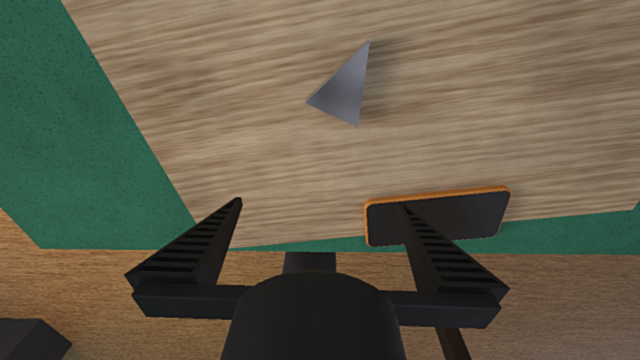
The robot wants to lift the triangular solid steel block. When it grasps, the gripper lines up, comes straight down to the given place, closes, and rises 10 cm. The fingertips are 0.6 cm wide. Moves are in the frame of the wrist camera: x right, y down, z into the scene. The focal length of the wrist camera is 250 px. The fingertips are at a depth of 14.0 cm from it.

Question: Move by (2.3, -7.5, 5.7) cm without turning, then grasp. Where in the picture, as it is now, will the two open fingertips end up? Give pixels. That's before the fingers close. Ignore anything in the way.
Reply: (293, 100) and (403, 103)

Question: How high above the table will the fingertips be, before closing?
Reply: 0.5 cm

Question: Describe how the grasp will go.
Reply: It's held firmly, and lifts cleanly.

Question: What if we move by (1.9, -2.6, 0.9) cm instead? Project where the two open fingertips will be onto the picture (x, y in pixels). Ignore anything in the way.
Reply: (278, 156) and (423, 161)

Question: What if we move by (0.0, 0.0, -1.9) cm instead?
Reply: (230, 204) and (408, 210)

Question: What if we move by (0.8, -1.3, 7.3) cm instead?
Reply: (278, 178) and (380, 181)

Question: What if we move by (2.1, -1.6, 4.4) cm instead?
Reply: (289, 174) and (407, 178)

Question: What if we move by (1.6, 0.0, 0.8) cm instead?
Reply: (274, 200) and (420, 205)

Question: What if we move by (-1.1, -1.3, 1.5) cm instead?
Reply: (231, 177) and (371, 182)

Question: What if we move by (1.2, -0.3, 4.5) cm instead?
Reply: (277, 192) and (394, 196)

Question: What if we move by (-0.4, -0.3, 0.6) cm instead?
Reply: (238, 195) and (386, 200)
